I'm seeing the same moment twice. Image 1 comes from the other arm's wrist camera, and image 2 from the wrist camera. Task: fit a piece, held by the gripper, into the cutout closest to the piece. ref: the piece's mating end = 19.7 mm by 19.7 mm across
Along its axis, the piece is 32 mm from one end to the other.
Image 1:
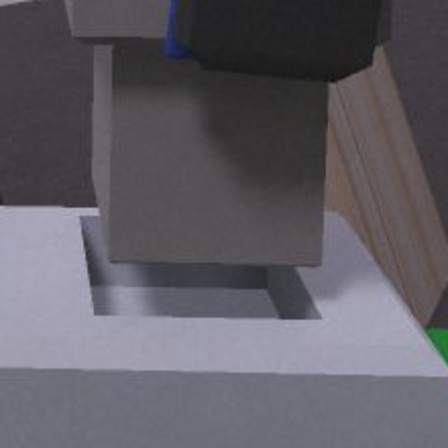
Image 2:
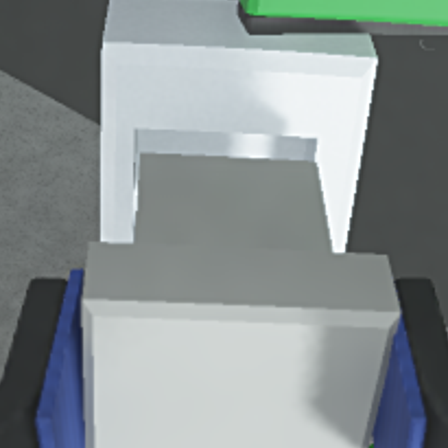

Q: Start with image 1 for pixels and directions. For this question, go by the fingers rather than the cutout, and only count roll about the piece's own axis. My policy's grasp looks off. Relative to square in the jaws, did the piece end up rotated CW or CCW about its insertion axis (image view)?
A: CW
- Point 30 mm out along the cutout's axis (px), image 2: [227, 381]
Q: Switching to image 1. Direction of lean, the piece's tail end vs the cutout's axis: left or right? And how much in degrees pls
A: 0 degrees
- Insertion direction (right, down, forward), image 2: [-0.03, -0.68, 0.74]
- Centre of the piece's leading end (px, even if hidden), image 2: [222, 226]
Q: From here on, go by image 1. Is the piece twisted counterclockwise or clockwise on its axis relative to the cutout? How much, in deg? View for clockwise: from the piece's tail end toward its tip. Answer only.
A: 0 degrees
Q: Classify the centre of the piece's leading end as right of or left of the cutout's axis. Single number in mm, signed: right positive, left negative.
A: 0.6
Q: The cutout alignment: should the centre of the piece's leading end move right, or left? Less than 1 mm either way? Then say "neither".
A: neither
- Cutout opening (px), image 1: [189, 262]
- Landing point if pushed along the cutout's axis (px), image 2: [221, 204]
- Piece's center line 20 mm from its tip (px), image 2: [227, 340]
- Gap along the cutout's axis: 4.5 mm
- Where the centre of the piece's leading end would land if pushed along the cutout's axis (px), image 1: [195, 263]
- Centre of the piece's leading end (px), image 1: [196, 220]
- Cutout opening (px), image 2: [220, 208]
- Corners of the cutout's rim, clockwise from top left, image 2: [134, 128], [318, 137], [297, 281], [130, 274]
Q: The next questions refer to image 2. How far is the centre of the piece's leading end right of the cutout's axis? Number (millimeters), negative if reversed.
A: 0.2
